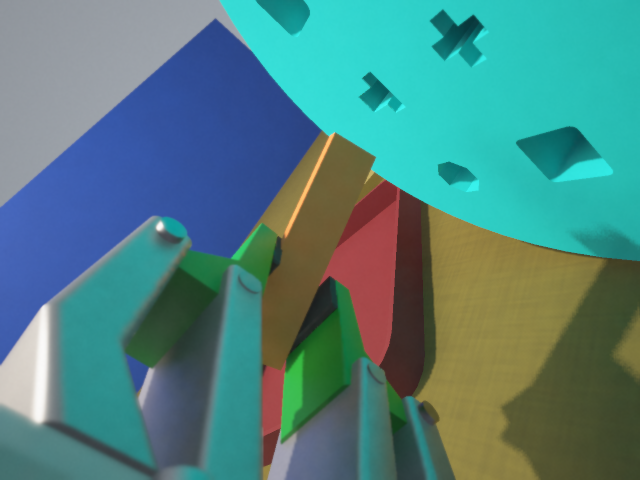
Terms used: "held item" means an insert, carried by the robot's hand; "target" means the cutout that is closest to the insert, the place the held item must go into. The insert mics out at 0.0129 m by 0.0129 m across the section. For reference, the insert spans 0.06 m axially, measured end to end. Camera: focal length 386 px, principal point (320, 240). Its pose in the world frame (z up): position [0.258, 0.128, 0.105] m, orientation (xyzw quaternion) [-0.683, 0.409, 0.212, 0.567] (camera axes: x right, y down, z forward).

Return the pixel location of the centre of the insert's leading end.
(346, 150)
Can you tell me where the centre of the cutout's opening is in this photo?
(376, 97)
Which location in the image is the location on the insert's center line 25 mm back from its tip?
(308, 231)
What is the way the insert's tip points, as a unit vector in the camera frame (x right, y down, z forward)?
[0.41, -0.90, 0.13]
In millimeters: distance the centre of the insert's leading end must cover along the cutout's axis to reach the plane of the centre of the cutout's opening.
25.2 mm
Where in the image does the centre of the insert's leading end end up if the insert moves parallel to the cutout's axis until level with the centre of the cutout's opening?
(396, 83)
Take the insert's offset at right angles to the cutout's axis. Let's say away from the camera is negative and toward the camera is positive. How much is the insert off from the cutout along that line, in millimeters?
+12.2 mm
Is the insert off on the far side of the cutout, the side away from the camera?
No
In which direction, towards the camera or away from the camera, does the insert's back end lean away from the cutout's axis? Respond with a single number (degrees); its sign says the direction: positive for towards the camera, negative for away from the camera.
-1
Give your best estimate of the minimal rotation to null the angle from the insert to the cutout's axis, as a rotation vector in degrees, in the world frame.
[0, 12, -1]
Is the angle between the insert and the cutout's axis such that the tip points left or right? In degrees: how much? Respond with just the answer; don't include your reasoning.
12° left
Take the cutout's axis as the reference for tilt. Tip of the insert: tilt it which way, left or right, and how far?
12° to the right
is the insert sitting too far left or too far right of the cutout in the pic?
too far right
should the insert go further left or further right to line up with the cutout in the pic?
further left
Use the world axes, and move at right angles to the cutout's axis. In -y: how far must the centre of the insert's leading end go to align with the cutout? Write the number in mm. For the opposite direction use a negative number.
-12.4
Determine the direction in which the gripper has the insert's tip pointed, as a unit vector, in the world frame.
[0.98, 0.01, 0.20]
